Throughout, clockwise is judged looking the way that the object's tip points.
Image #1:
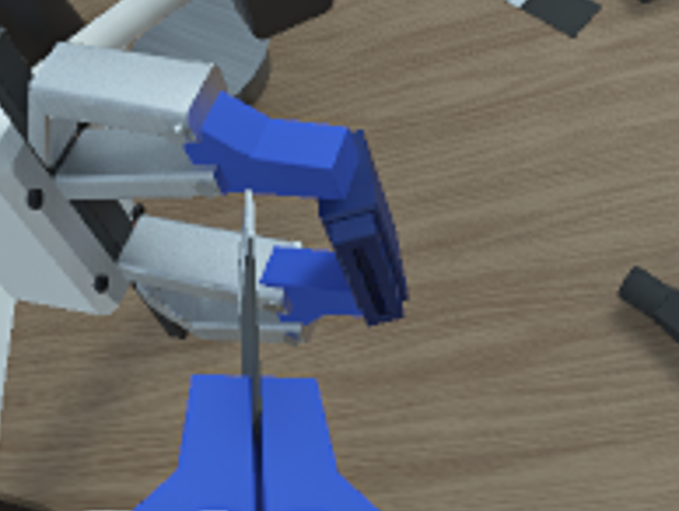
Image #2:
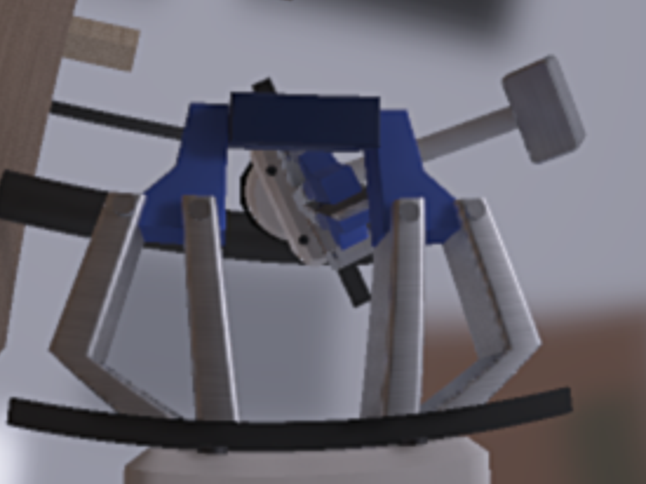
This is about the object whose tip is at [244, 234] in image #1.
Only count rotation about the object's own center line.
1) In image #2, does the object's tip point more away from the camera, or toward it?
toward
